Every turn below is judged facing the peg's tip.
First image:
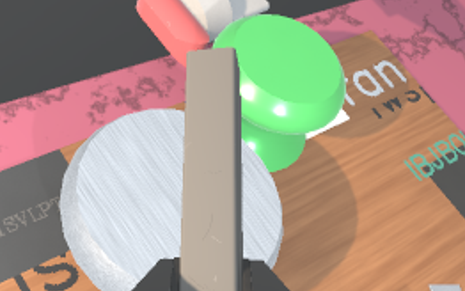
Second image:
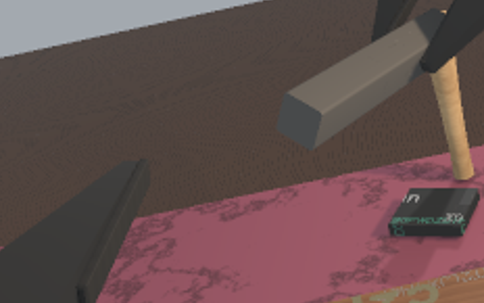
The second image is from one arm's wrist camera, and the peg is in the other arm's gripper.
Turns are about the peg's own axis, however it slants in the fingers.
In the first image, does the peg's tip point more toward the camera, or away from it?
away
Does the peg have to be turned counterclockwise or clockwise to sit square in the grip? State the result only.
counterclockwise
